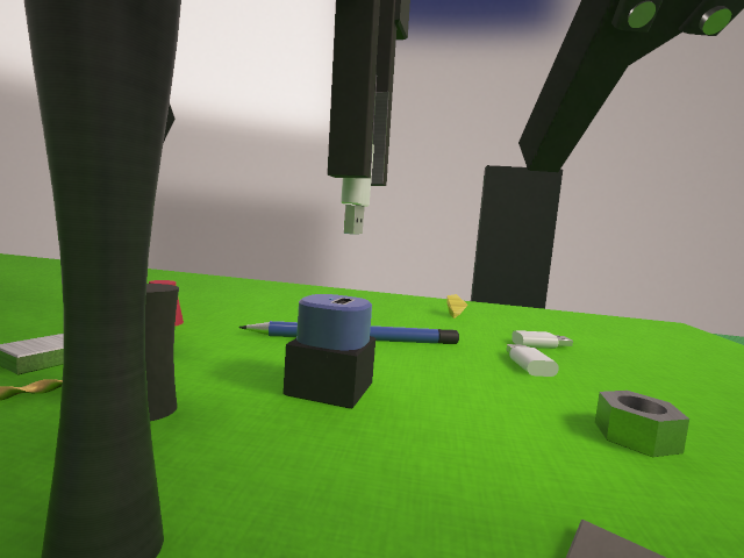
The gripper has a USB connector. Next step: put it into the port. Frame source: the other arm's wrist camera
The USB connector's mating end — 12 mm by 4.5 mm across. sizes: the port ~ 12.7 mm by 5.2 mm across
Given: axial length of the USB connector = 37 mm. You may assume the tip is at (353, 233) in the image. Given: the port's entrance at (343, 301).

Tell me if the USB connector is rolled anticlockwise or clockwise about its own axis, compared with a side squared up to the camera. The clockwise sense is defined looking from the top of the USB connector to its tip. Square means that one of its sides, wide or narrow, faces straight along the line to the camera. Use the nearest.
clockwise
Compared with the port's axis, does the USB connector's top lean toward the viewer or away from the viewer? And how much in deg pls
toward, 2°
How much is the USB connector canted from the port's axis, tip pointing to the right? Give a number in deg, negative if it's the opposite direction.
0
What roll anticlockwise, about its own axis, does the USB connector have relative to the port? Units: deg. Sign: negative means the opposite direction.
-1
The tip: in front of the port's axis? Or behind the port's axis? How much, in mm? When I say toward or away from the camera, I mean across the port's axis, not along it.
Unclear from this view: somewhere between 9 mm in front and 3 mm behind. I'd look again from closer, or from another side.
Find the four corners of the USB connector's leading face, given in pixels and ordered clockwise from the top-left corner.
(343, 233), (352, 232), (362, 233), (353, 234)
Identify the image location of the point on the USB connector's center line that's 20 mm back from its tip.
(356, 185)
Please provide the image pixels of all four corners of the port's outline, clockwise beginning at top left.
(332, 302), (342, 298), (353, 299), (343, 304)
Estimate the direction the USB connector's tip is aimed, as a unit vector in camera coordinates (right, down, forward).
[-0.08, 0.99, 0.14]
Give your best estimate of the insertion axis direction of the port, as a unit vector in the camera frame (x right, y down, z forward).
[-0.08, 0.99, 0.11]
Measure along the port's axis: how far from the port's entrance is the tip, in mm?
29 mm
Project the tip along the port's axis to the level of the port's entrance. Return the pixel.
(348, 301)
